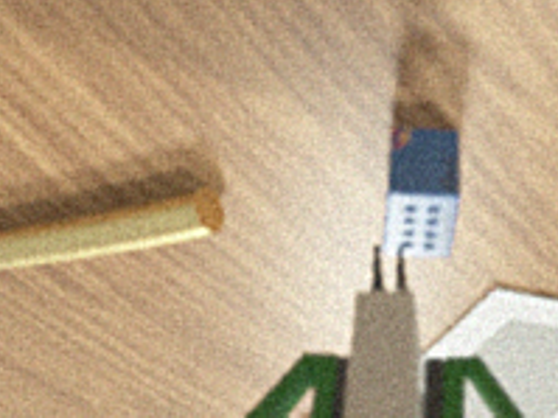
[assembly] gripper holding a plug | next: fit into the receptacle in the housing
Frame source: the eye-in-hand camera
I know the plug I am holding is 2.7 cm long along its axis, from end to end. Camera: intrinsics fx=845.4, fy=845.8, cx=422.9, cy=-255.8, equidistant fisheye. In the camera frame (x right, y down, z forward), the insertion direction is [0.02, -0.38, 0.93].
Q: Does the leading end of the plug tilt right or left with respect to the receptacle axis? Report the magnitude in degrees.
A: left, 1°
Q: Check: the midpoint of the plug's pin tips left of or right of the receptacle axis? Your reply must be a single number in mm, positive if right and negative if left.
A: -3.0
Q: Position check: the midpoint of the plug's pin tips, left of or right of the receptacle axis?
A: left
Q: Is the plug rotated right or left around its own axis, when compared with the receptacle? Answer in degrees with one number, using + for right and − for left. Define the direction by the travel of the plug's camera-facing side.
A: -7
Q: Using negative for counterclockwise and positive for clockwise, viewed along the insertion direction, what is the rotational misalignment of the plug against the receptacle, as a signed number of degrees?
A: -7°
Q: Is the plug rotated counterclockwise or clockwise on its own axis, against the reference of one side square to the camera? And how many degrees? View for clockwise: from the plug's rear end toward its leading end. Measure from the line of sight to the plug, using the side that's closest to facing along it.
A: counterclockwise, 6°
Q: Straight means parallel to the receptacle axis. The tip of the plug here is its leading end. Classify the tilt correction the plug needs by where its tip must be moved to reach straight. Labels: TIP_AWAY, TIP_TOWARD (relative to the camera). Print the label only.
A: TIP_TOWARD
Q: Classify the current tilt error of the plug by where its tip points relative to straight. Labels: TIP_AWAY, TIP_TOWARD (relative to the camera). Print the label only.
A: TIP_AWAY
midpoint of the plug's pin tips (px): [391, 266]
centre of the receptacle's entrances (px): [419, 228]
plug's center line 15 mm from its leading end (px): [387, 375]
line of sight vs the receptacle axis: 55°
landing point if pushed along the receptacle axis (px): [393, 226]
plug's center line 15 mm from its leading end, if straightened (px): [384, 382]
